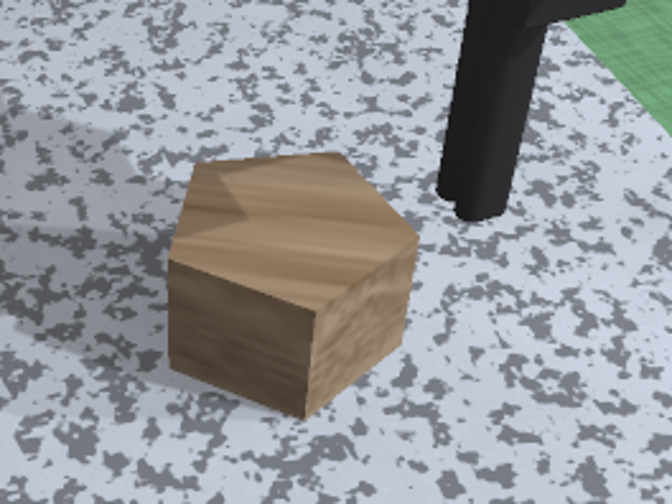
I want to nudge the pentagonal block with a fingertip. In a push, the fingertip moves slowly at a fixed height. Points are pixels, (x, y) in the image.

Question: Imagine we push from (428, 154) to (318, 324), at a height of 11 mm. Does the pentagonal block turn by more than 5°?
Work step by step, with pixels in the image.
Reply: In the image, it goes mostly down.
The center of mass is at (283, 277). Projected to the push's height, it's at (281, 294).
The push's line passes right of the center of mass.
Pushing down, right of the center of mass, turns it clockwise.
Answer: Yes.
